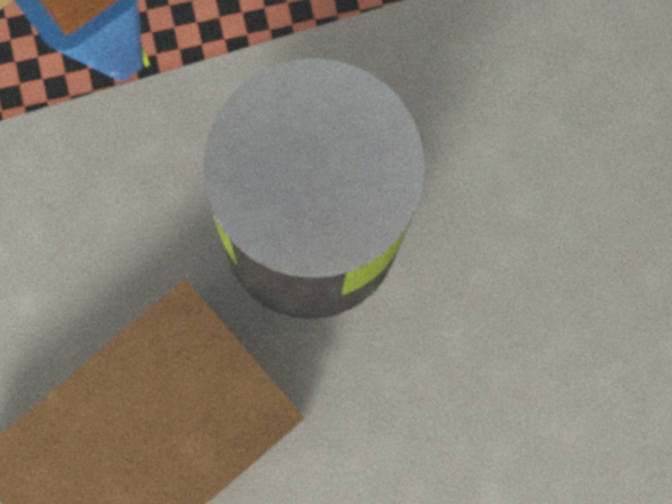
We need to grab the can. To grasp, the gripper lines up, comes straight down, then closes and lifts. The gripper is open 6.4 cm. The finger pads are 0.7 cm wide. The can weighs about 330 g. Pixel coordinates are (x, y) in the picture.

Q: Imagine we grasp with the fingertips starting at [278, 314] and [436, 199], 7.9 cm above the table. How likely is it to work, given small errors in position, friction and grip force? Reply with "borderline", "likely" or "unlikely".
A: borderline
